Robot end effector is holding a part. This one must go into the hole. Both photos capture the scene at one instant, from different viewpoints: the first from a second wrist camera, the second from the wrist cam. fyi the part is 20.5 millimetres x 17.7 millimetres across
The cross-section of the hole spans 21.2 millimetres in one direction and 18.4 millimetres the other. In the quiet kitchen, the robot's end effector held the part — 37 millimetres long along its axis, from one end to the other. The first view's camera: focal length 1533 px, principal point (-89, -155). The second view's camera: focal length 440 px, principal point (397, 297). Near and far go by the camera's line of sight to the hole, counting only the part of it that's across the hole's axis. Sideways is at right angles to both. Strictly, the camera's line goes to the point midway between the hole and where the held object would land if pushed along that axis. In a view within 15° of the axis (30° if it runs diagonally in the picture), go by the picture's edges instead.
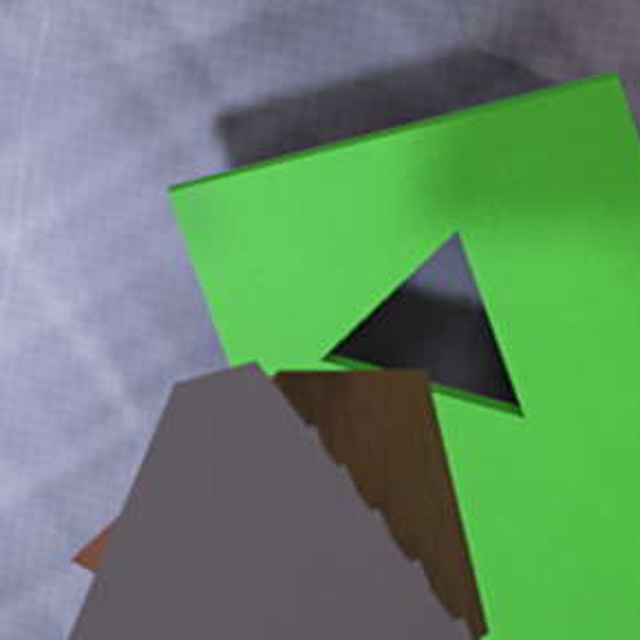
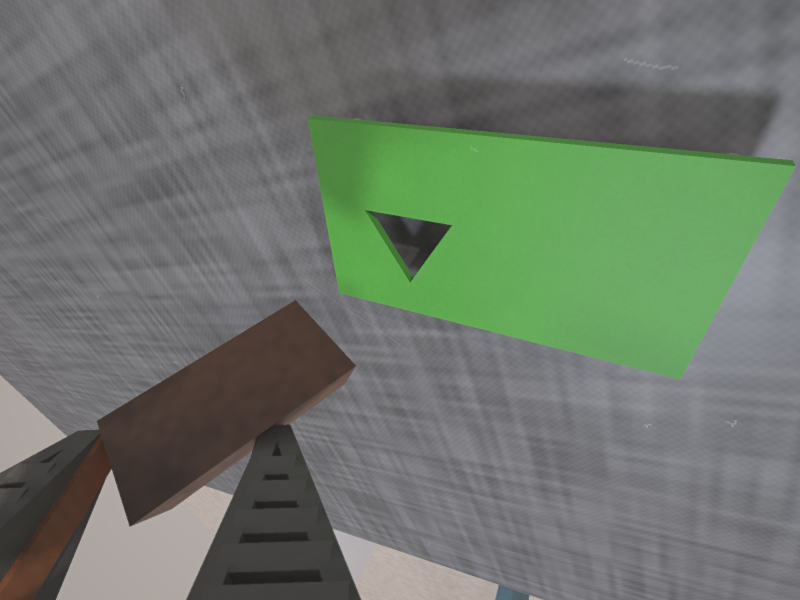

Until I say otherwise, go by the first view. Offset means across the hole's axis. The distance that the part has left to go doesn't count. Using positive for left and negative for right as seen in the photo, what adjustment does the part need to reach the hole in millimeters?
-4.4 mm
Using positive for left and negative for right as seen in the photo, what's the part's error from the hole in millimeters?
+4.4 mm
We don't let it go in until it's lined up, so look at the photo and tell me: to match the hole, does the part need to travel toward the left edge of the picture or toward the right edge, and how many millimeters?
Toward the right edge, 4.4 mm
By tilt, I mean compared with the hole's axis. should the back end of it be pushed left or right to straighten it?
right
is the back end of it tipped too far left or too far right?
left
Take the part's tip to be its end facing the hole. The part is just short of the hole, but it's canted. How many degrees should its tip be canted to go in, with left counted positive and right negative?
+15°
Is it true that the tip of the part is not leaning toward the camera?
Yes
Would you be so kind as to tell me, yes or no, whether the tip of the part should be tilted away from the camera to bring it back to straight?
No
